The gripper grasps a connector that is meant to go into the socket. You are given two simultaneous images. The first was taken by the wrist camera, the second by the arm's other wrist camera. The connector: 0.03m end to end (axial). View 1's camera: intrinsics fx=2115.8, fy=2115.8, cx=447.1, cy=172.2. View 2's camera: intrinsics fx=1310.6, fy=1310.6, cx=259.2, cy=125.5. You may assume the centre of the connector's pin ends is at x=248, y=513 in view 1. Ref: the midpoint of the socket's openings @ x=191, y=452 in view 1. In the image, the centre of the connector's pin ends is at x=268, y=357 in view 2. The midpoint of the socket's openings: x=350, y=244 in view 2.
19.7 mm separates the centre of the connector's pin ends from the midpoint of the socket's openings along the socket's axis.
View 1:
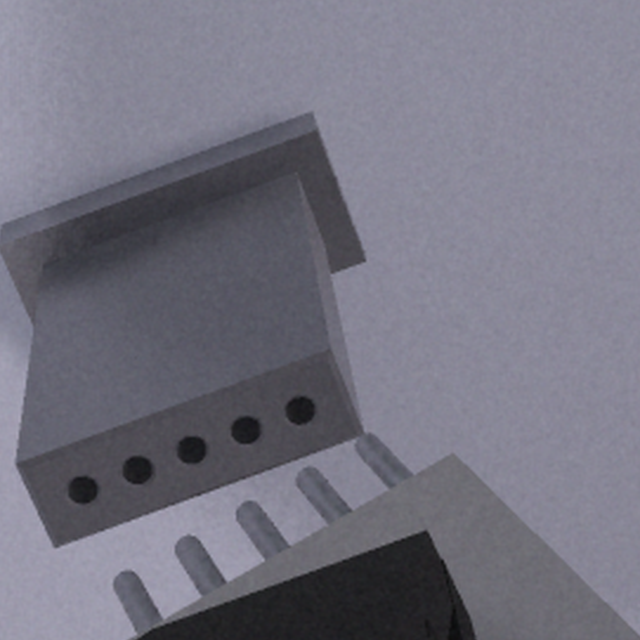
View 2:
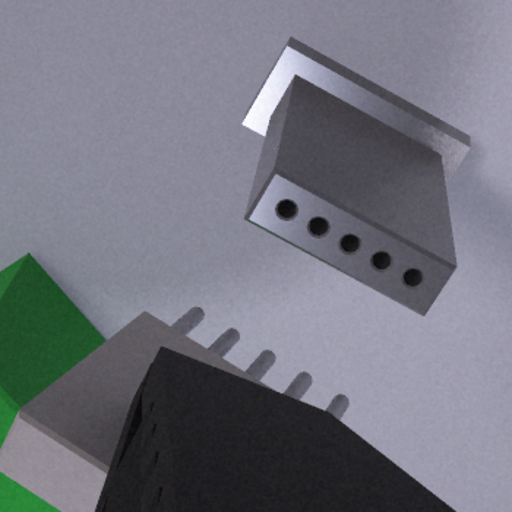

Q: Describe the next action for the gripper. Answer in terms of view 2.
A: Swing the connector's rear end 13° right and 7° away from the camera, pivoting on its tip. Twist it 3° clockwise, as seen from its rear end. Shift the connector 6 mm right and 3 mm toward the camera. Then guide it straight in.
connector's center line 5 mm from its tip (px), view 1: x=277, y=552
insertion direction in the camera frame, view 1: [-0.13, -0.32, 0.94]
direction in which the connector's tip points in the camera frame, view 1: [-0.36, -0.24, 0.90]
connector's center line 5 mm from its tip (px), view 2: x=250, y=378
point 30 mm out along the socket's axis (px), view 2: x=342, y=401
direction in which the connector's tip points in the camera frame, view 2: [0.29, -0.16, 0.94]
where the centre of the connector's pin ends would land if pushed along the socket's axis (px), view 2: x=284, y=262
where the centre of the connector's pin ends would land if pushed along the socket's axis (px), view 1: x=234, y=357
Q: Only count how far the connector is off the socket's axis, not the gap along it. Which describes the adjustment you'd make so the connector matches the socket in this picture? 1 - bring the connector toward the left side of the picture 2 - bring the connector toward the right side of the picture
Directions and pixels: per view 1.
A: 1
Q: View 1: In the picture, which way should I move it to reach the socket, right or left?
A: left
